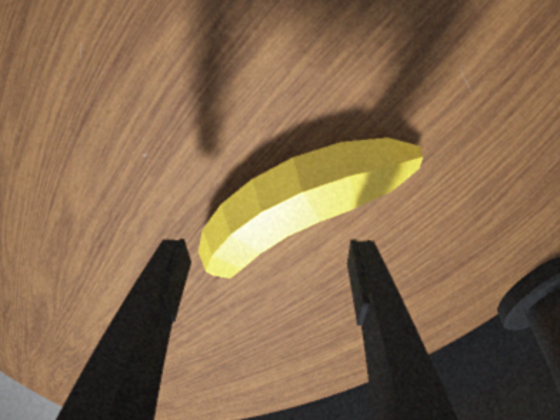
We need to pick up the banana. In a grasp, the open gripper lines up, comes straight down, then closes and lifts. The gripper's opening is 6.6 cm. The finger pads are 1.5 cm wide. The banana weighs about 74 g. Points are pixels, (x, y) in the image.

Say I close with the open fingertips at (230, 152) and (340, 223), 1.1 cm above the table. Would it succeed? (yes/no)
yes
